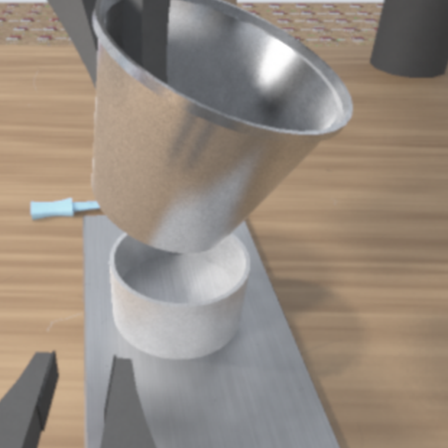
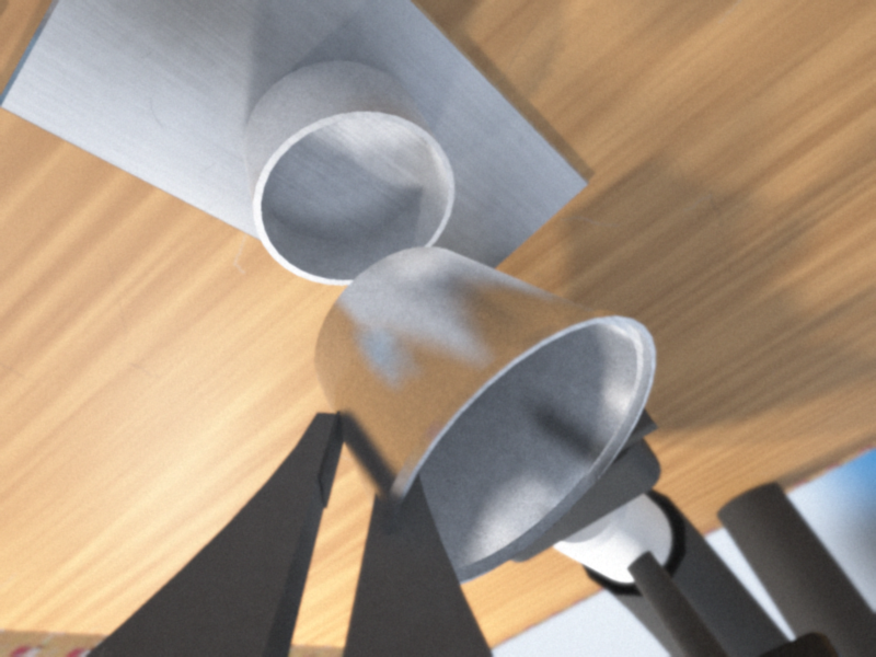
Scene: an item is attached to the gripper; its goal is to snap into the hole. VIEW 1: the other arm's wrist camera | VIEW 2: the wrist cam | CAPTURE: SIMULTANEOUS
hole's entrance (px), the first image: (179, 257)
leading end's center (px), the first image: (164, 198)
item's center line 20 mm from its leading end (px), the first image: (190, 138)
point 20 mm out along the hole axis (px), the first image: (182, 208)
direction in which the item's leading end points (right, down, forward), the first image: [-0.30, 0.62, 0.72]
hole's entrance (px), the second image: (358, 208)
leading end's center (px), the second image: (401, 332)
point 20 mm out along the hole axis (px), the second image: (378, 261)
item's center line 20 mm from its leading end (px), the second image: (455, 386)
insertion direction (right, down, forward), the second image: [-0.29, -0.71, 0.64]
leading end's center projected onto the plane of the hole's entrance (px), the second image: (370, 247)
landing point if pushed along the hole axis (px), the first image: (162, 278)
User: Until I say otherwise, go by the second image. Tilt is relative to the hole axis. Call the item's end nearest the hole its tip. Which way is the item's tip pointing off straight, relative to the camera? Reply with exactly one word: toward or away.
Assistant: away
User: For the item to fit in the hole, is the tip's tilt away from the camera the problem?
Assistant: Yes
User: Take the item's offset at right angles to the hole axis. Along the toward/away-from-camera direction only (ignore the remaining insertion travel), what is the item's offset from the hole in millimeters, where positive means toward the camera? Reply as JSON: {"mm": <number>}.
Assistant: {"mm": -12.4}
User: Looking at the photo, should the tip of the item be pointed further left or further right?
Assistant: It should be pointed further right.
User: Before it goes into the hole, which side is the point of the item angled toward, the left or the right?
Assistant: It's angled toward the left.
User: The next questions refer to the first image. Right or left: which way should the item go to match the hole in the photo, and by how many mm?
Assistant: Right, 5.4 mm
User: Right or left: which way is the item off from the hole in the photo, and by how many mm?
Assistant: Left, 5.4 mm
